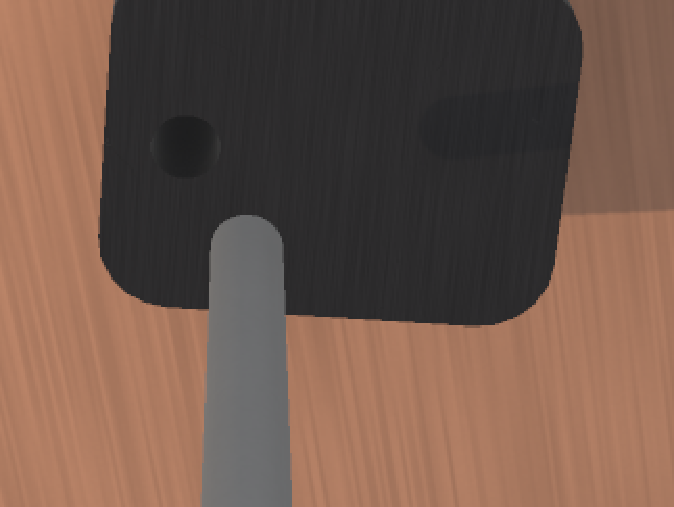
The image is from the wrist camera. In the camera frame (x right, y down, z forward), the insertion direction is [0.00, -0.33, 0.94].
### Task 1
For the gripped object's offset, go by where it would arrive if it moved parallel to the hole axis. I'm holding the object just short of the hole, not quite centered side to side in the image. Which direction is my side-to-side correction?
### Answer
Leftward.
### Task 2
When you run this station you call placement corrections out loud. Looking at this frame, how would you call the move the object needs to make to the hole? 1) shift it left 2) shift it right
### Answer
1
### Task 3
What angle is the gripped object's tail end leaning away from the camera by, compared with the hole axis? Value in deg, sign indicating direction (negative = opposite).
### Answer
-1
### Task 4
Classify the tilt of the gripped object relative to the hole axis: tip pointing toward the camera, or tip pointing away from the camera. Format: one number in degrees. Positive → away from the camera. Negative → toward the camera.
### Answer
+1
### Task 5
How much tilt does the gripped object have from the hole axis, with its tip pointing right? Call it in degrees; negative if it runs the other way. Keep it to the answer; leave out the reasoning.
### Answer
+1
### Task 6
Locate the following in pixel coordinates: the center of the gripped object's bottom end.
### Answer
(246, 247)
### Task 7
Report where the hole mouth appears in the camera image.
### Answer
(185, 147)
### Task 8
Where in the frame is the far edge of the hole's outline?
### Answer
(186, 178)
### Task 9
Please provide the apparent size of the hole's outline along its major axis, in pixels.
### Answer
69 px
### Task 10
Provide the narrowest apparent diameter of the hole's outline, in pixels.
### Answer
63 px
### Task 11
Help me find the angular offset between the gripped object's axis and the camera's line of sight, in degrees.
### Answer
26°
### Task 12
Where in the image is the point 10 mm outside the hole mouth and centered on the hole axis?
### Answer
(184, 184)
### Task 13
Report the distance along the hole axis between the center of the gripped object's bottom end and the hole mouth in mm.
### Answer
24.9 mm
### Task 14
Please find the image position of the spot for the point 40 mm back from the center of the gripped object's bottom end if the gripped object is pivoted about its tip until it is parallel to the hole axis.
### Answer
(253, 462)
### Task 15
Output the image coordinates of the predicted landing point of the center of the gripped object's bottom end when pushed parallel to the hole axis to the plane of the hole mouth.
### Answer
(243, 148)
